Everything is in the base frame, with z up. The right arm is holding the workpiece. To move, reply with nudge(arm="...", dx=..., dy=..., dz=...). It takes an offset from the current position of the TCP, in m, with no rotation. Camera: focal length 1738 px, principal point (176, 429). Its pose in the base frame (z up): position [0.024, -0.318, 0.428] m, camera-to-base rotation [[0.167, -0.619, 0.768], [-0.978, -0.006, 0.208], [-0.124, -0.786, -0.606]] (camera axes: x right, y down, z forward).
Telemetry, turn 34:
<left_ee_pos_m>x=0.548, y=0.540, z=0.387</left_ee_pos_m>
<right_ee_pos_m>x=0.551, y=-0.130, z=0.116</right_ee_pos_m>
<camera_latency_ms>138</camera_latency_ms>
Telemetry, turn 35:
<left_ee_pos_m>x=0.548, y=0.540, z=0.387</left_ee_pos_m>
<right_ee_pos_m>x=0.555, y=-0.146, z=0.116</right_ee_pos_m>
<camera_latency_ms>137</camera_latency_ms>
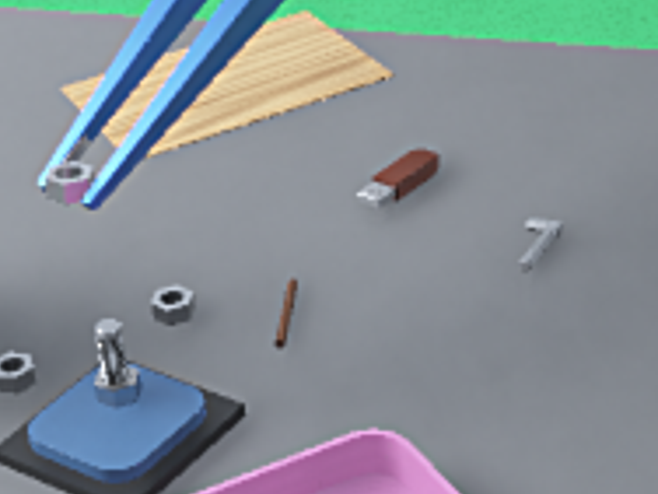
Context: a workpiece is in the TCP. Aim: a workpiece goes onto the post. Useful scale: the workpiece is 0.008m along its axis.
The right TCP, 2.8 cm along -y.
nudge(arm="right", dx=0.000, dy=-0.028, dz=0.000)
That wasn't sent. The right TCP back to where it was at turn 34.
nudge(arm="right", dx=-0.004, dy=0.016, dz=0.000)
